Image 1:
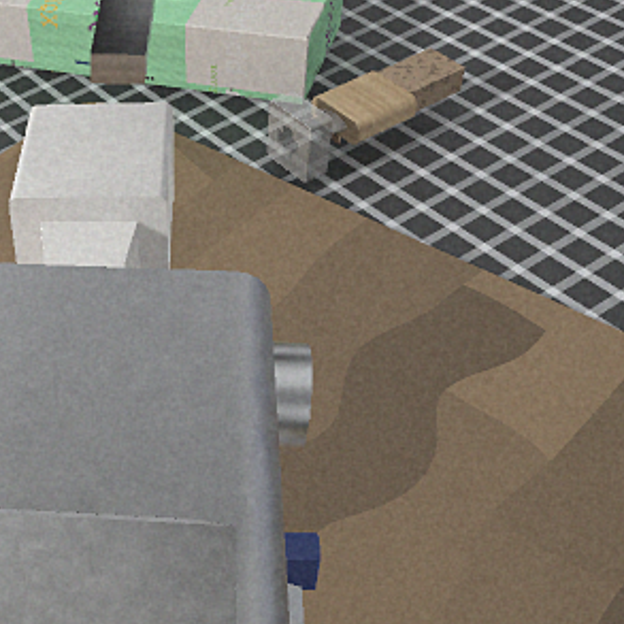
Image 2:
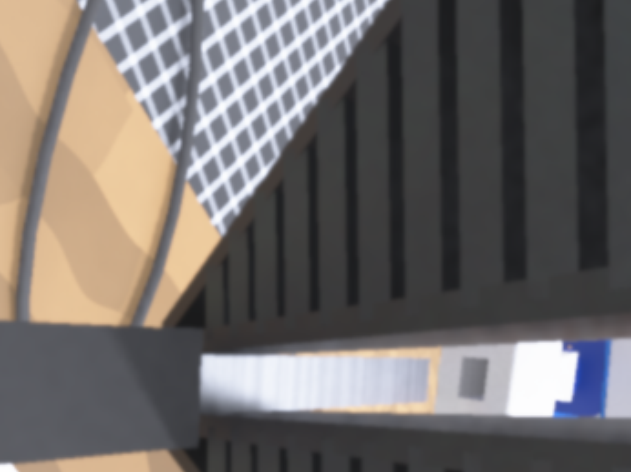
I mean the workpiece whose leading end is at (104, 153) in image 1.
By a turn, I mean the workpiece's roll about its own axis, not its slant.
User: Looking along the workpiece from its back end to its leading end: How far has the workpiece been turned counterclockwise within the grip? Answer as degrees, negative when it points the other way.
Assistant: +3
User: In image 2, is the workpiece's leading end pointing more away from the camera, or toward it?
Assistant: Toward
